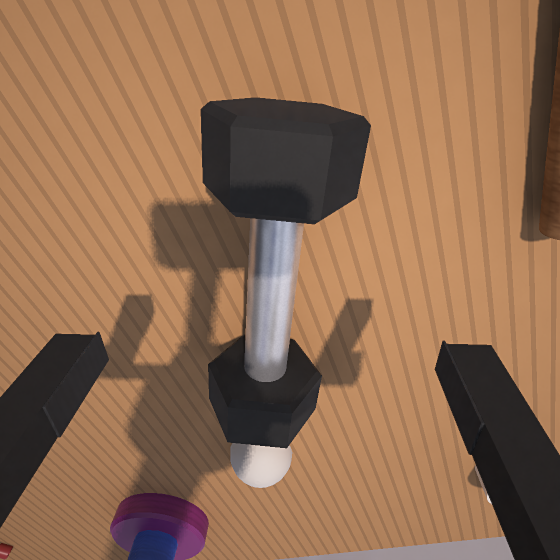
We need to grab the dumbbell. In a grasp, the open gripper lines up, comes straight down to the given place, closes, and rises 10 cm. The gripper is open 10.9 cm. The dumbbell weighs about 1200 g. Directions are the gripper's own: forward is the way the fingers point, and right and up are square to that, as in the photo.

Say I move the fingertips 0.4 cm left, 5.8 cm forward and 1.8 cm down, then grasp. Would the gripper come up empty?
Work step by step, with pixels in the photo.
Open fingertips: (158, 293) and (384, 297)
Their height above the table: 3.5 cm
Way in: clear.
The fingers overlap it by 0.6 cm from their tips.
They meet a corner or a slope.
That's too steep for friction to hold.
Answer: Yes

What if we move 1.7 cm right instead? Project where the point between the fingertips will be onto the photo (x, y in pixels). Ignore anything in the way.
(320, 351)

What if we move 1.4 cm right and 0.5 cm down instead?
(309, 361)

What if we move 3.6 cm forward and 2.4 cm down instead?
(276, 336)

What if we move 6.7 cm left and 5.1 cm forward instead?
(129, 268)
